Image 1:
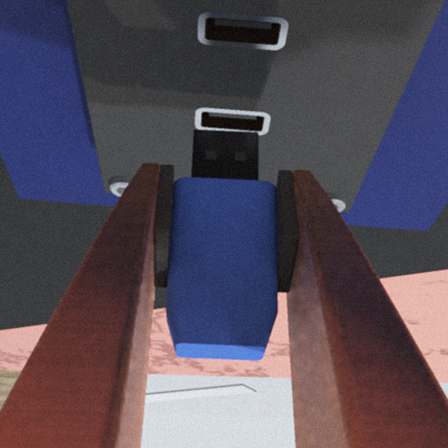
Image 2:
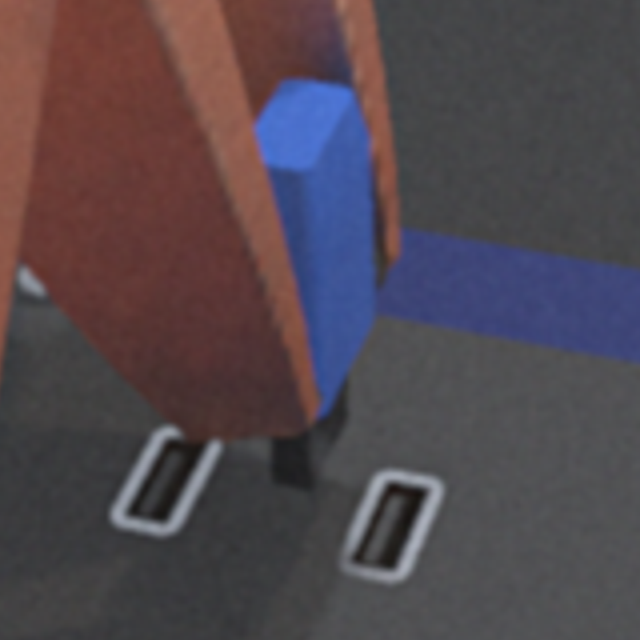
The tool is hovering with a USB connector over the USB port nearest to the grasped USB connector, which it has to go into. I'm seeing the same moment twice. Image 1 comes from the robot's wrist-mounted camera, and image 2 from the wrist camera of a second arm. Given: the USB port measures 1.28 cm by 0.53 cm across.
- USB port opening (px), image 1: [232, 121]
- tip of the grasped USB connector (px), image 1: [225, 136]
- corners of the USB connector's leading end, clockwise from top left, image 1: [193, 128], [258, 131], [256, 145], [193, 142]
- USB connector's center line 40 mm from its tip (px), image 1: [220, 342]
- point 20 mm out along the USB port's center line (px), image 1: [226, 206]
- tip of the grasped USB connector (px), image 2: [310, 451]
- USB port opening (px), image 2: [391, 525]
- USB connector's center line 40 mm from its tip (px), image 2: [297, 137]
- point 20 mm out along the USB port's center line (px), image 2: [384, 382]
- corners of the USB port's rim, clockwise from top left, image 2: [386, 478], [433, 487], [396, 574], [347, 564]
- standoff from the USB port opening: 9.7 mm
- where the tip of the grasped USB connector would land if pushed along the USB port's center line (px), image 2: [315, 519]
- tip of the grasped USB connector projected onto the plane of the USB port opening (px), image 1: [228, 95]

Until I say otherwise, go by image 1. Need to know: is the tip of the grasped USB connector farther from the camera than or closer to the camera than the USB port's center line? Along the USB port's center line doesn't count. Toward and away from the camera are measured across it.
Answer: closer

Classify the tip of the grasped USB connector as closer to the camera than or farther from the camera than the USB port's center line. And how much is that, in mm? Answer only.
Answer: closer, 8.1 mm

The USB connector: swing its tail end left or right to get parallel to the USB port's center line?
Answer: left

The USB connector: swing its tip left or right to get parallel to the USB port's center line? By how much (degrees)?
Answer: right, 2 degrees
